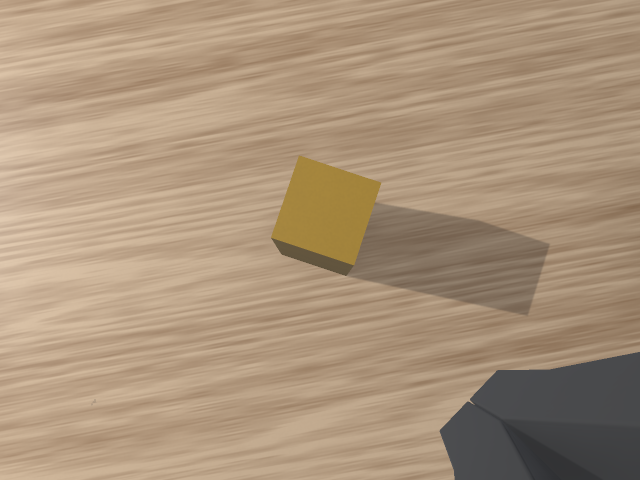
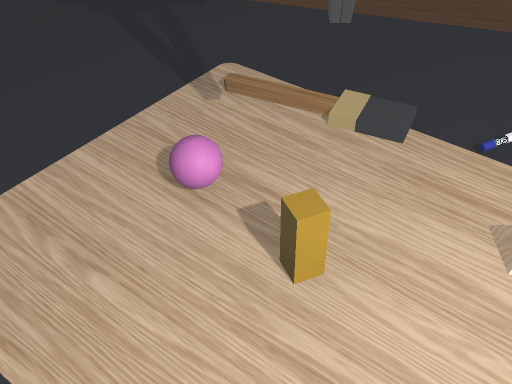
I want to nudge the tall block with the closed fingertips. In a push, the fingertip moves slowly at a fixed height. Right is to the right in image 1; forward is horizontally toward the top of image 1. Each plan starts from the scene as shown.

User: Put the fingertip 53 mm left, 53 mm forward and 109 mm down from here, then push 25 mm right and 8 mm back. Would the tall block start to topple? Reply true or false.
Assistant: true

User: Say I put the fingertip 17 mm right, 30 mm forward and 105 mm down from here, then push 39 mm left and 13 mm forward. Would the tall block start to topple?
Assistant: Yes
